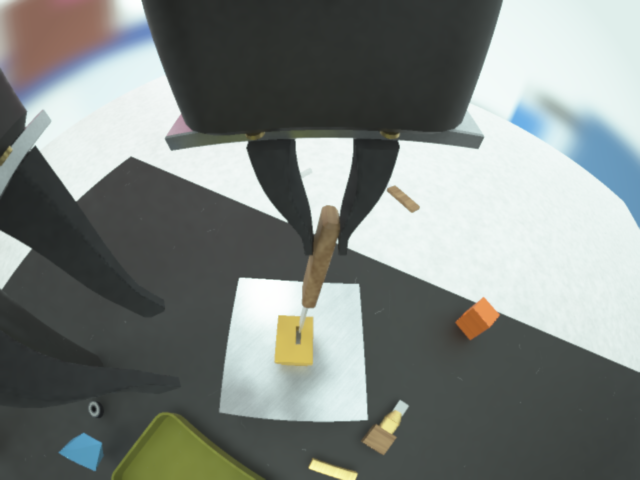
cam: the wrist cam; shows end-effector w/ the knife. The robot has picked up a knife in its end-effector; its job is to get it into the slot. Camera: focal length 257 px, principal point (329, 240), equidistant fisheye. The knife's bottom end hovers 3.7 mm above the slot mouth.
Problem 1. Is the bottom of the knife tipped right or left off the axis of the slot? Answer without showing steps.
left
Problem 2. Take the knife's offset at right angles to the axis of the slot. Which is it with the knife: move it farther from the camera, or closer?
Move it closer to the camera, 5 mm.
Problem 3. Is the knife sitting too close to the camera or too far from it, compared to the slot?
Too far
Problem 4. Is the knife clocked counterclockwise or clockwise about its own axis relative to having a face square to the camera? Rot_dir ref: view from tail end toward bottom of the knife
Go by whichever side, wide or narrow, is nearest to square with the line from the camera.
counterclockwise
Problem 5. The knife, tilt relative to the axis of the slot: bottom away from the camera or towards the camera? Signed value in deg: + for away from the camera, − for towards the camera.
-14
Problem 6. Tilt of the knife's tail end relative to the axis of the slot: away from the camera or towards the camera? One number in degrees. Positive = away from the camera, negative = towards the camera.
14
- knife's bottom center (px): (299, 327)
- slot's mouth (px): (298, 335)
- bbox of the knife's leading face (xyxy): [299, 322, 300, 332]
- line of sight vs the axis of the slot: 18 degrees
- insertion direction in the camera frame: [-0.10, 0.63, 0.77]
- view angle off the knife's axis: 35 degrees
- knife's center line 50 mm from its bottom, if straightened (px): (299, 297)
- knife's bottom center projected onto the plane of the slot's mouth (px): (299, 329)
